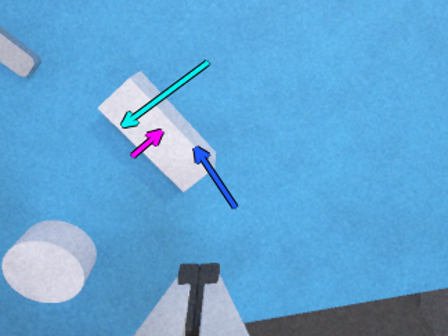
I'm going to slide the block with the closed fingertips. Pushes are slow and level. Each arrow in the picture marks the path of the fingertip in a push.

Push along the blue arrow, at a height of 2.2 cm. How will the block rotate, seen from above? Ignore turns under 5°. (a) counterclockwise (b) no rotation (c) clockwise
a
